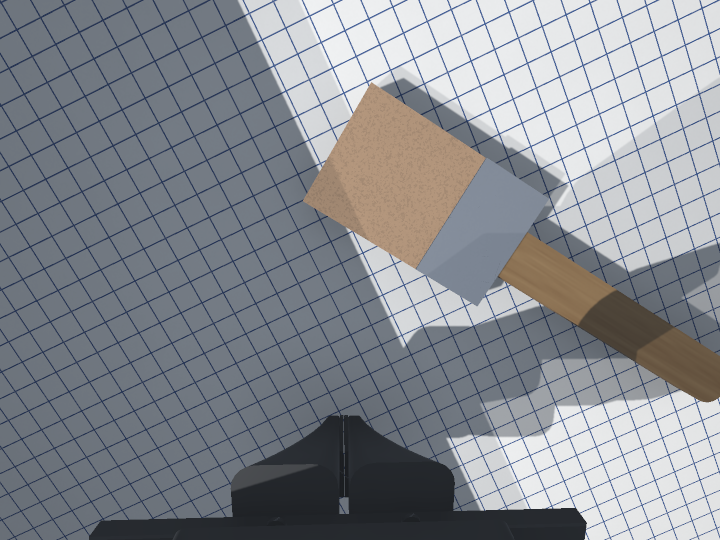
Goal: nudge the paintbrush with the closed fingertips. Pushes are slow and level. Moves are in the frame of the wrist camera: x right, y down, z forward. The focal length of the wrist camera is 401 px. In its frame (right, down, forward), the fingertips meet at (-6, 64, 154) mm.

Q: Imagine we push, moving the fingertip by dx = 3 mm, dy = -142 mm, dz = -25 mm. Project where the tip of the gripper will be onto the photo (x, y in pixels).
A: (348, 26)

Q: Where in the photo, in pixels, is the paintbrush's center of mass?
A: (502, 249)

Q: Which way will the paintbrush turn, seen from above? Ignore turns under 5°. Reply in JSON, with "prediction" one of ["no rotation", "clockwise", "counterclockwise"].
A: {"prediction": "clockwise"}

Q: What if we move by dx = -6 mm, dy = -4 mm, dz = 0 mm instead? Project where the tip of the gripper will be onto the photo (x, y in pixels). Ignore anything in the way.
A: (327, 425)

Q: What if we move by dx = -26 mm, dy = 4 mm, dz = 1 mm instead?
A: (276, 445)

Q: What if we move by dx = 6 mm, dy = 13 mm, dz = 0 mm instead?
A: (360, 470)

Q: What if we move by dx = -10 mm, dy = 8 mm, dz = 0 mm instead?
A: (318, 456)
